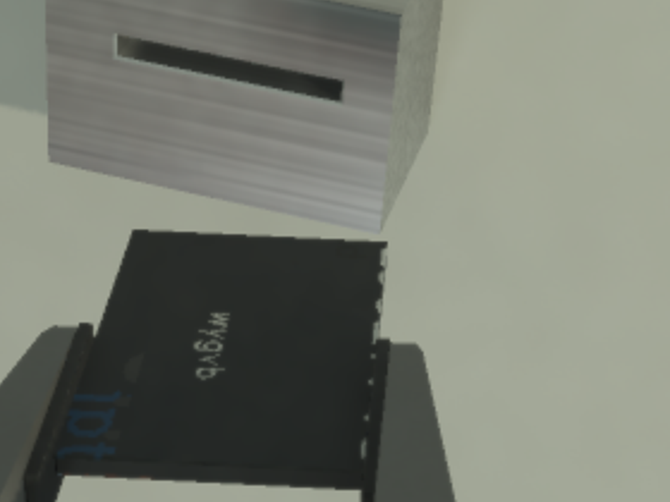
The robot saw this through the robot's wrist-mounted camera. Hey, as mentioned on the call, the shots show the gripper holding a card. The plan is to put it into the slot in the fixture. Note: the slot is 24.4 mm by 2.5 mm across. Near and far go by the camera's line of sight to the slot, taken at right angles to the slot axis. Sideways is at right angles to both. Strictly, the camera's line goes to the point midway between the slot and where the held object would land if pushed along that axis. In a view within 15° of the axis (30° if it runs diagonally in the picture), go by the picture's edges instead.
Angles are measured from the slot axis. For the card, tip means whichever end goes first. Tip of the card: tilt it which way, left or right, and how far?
10° to the right

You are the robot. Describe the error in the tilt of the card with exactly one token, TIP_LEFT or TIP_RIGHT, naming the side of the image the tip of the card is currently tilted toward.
TIP_LEFT

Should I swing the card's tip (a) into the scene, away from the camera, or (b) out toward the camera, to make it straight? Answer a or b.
b

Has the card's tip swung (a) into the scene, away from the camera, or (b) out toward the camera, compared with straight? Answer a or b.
a

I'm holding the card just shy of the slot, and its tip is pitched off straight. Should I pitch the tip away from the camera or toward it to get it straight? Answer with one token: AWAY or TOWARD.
TOWARD

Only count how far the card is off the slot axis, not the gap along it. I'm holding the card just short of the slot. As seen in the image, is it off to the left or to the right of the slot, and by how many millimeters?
To the right, 12.1 mm

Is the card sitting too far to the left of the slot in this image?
No

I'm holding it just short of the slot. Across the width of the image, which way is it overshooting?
To the right.

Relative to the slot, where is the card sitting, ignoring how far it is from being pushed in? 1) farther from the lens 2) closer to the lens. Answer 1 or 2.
1

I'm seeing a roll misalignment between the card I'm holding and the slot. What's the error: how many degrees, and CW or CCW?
4° CCW

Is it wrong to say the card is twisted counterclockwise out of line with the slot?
No
